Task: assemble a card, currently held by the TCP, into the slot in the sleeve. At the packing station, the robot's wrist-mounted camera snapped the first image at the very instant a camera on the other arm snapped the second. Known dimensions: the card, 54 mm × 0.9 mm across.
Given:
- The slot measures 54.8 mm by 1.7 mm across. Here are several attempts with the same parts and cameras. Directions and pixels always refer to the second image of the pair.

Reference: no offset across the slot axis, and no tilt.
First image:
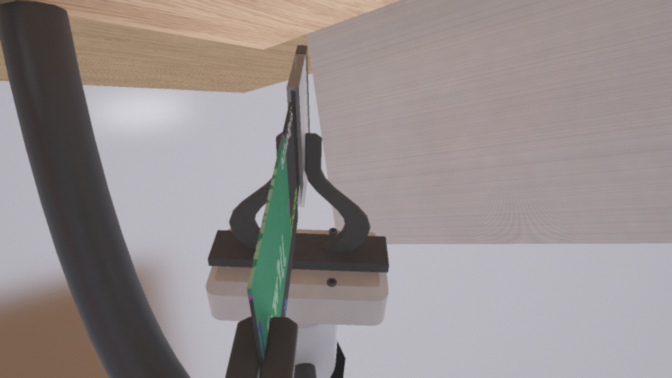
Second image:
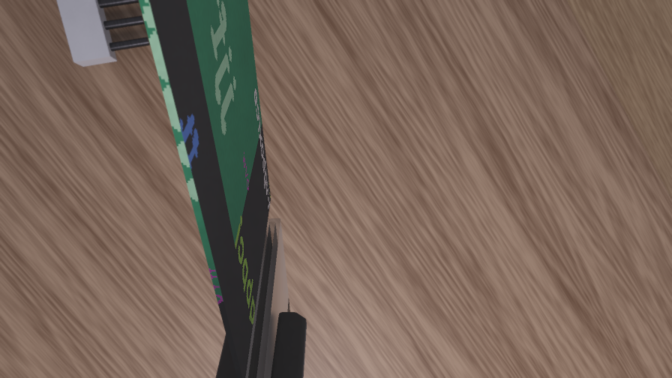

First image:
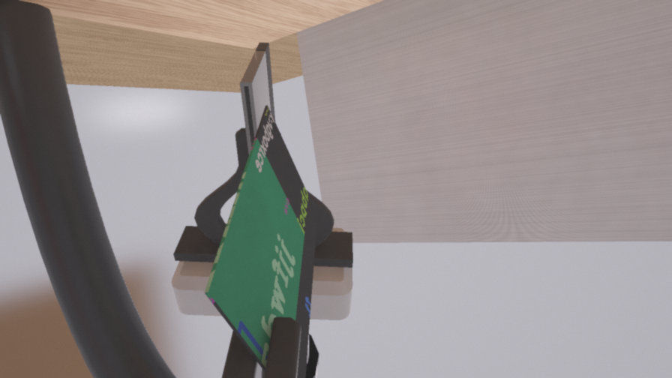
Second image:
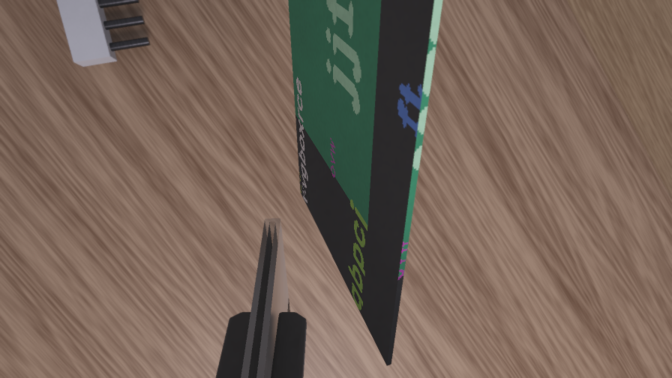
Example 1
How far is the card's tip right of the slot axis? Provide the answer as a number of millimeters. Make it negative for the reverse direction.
17.8
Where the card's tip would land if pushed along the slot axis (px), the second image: (336, 295)
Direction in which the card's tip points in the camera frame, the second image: [0.00, 0.79, 0.61]
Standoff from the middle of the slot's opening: 11.9 mm

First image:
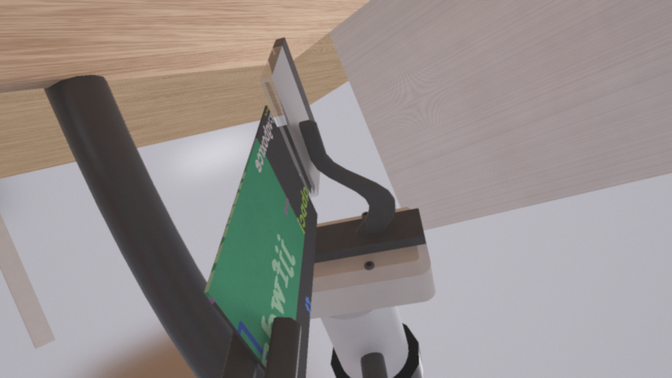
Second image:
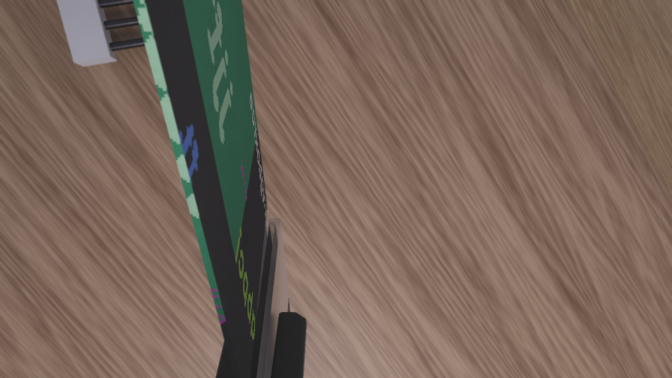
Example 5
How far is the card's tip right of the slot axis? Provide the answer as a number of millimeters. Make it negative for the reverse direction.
-0.6
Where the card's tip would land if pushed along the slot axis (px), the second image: (262, 311)
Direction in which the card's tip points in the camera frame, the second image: [0.00, 0.79, 0.61]
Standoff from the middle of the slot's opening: 9.9 mm

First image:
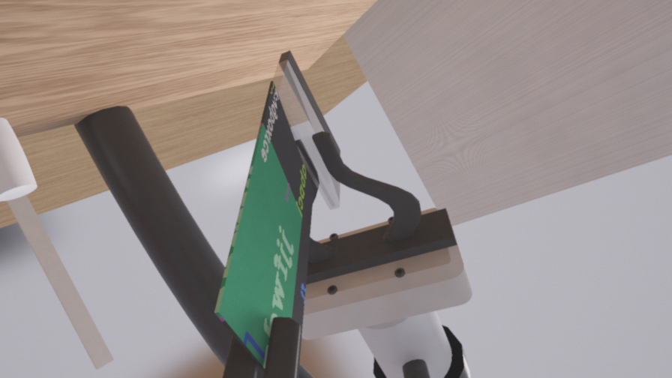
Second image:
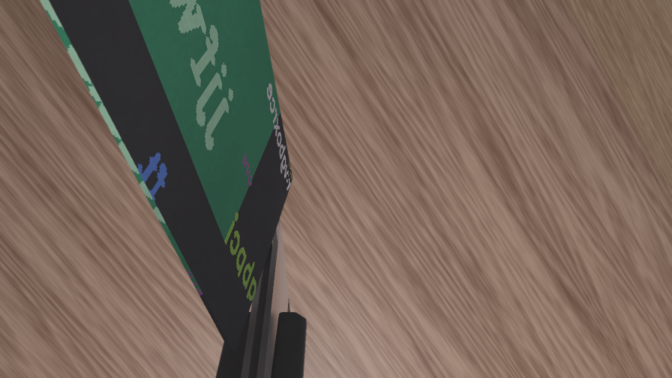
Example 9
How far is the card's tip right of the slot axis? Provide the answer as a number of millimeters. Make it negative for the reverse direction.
2.7
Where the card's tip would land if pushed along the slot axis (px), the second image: (269, 264)
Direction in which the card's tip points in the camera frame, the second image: [0.06, 0.71, 0.71]
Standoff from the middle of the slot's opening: 4.8 mm

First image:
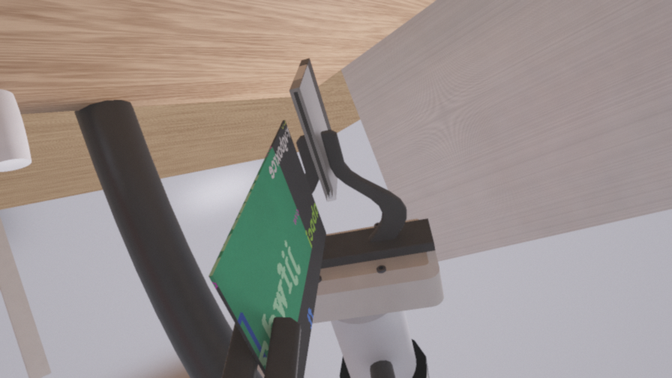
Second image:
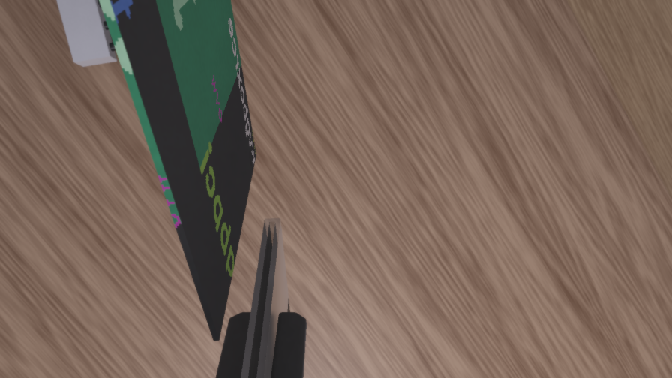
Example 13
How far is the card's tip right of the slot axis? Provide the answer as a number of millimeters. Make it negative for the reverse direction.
-2.1
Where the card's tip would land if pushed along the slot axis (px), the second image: (254, 302)
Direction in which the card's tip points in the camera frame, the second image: [0.03, 0.80, 0.59]
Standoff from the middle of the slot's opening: 24.8 mm

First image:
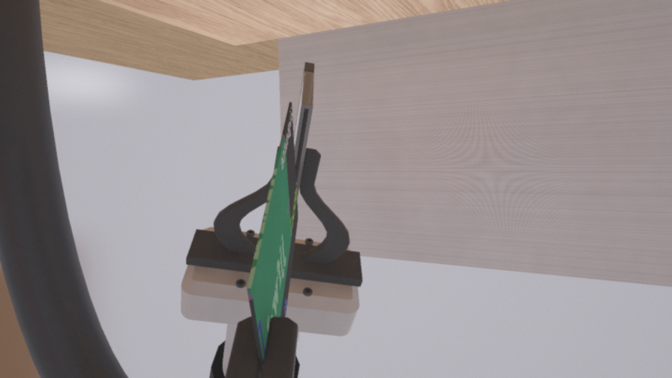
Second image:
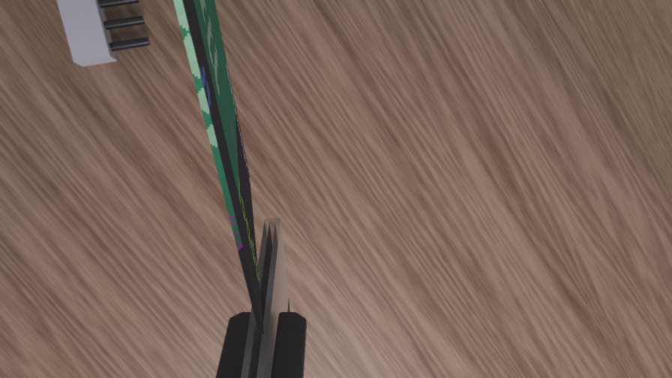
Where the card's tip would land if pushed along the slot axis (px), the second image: (258, 271)
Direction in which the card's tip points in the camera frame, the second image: [0.04, 0.78, 0.62]
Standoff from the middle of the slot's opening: 11.8 mm
